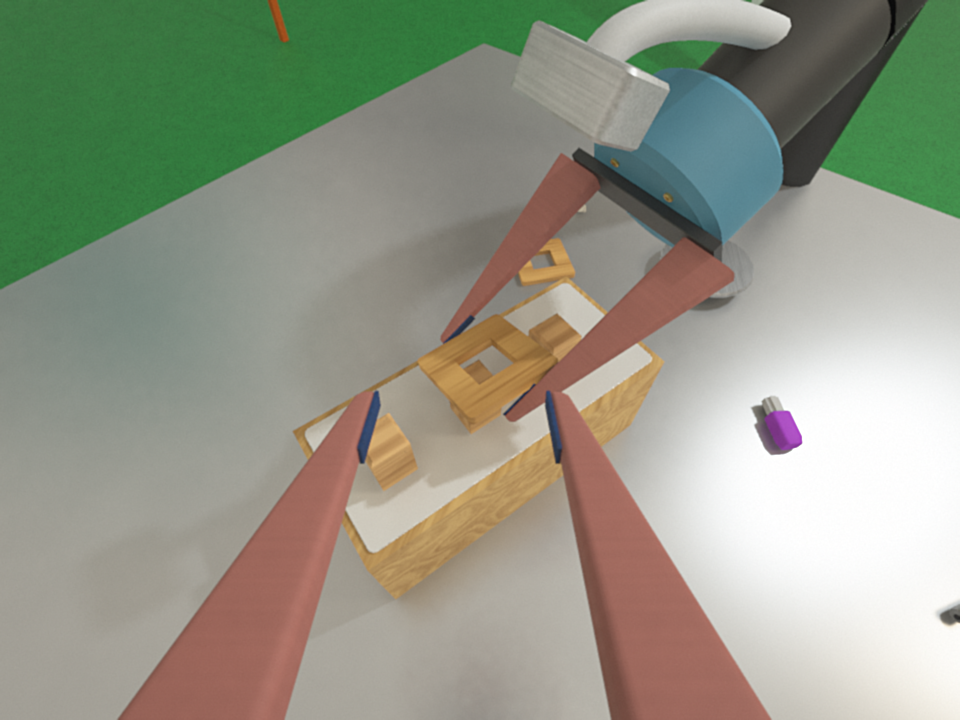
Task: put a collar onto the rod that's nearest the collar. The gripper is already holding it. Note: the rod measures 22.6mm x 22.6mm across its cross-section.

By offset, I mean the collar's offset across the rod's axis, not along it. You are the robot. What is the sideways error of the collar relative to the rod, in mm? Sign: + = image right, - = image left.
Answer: +7.2 mm

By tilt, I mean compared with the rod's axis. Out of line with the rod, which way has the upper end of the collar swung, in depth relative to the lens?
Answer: Away from the lens

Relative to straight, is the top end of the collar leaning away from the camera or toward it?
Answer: It leans 11 degrees away from the camera.

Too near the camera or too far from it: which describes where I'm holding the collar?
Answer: Too far from it.

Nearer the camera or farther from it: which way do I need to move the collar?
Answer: Nearer the camera.

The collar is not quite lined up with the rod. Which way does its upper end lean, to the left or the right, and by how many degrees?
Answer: To the left, 9°

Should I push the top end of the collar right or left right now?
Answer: Right

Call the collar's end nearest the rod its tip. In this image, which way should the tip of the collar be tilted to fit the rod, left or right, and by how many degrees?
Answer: Left, 9 degrees
